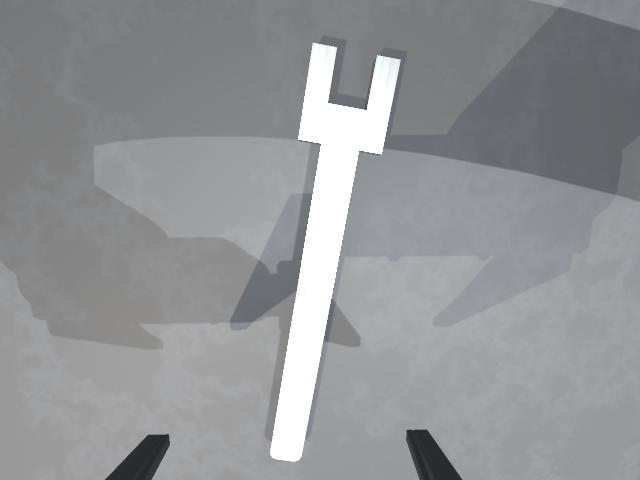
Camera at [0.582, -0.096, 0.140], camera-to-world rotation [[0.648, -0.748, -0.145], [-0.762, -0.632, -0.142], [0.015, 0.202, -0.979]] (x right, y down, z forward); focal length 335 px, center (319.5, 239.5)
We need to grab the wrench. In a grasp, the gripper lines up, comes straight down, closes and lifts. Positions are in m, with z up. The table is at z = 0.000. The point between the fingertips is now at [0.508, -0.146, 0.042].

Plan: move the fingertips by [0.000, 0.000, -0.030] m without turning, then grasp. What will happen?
The fingers miss it, and close on air.

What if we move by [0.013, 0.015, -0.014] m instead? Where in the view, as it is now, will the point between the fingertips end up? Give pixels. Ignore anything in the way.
[282, 360]
